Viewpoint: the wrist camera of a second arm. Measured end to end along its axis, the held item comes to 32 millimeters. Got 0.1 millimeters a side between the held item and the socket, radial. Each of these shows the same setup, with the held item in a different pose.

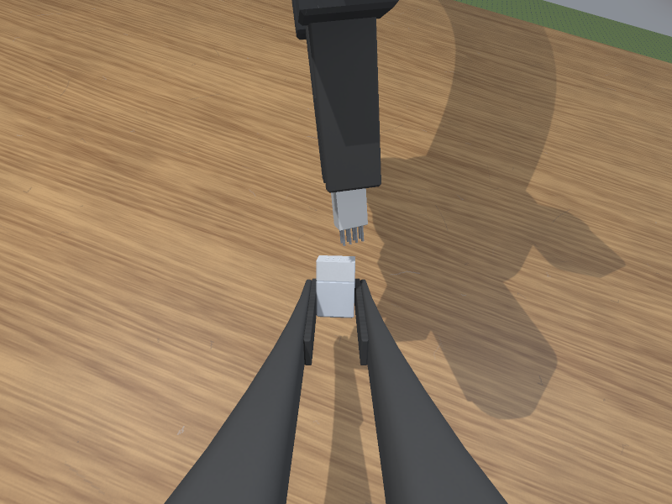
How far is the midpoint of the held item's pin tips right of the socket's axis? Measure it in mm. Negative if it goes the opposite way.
+6.2
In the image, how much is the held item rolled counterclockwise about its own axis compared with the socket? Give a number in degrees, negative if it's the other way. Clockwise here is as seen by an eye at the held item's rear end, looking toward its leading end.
+22
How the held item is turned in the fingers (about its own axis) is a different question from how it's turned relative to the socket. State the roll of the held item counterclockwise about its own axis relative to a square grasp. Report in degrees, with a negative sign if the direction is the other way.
+12
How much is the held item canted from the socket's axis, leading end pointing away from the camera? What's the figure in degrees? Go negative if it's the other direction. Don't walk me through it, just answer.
+14
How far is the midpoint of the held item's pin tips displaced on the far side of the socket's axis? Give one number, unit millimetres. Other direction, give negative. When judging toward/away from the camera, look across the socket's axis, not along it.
-6.8
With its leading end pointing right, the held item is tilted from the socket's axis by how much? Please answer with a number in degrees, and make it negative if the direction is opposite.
+6
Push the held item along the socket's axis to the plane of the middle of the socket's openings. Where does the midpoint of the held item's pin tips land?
(351, 263)
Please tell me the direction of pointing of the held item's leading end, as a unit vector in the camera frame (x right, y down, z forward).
[0.10, 0.89, 0.46]

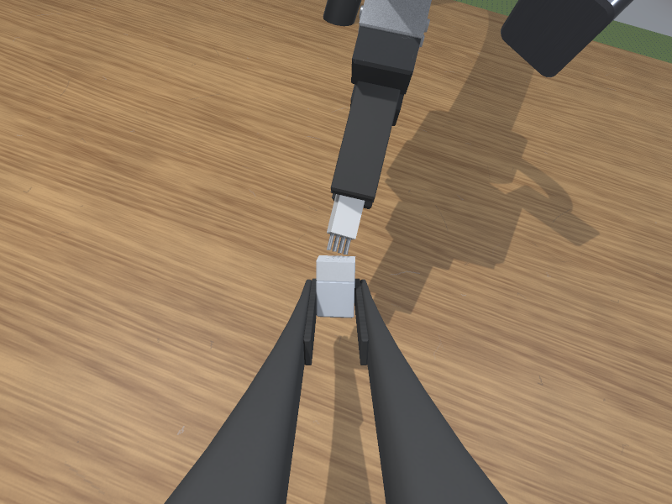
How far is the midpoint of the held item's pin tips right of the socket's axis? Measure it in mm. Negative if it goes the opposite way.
+0.2
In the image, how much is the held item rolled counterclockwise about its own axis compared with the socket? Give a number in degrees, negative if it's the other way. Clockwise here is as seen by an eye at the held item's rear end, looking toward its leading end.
+21
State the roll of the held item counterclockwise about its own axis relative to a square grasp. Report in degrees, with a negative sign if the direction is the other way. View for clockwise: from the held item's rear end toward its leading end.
+21
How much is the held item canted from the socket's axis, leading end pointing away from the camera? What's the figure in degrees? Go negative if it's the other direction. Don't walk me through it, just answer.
-17
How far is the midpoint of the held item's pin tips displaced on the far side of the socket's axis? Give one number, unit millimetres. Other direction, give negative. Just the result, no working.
+2.6
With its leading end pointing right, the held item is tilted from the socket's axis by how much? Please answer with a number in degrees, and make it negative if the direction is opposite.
-13
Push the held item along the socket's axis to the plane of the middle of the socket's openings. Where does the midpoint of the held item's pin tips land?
(336, 257)
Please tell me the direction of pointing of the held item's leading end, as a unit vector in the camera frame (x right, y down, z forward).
[-0.24, 0.97, -0.07]
